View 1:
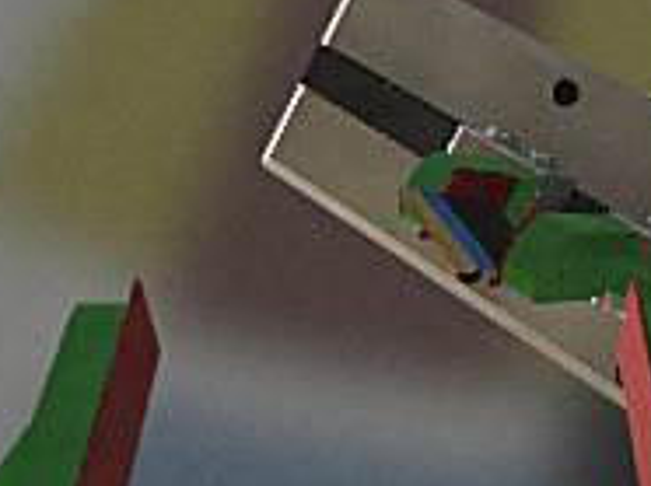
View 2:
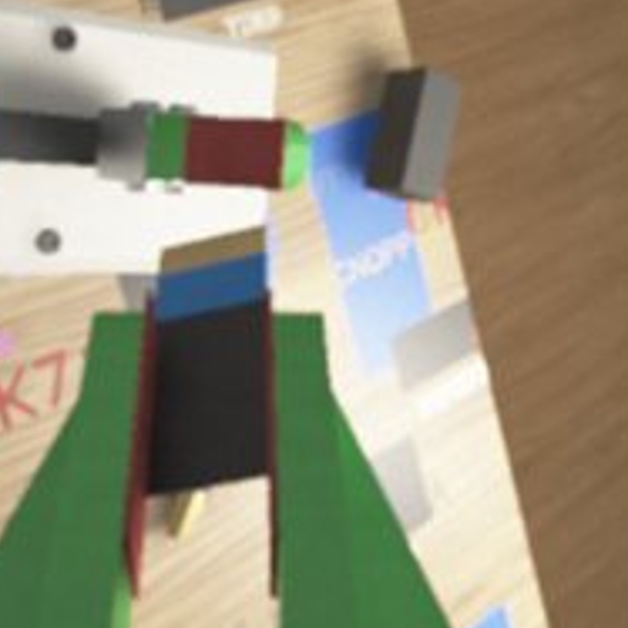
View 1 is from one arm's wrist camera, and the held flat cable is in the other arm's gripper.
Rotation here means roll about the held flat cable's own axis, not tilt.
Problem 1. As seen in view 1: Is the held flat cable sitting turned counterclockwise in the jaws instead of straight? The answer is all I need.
No
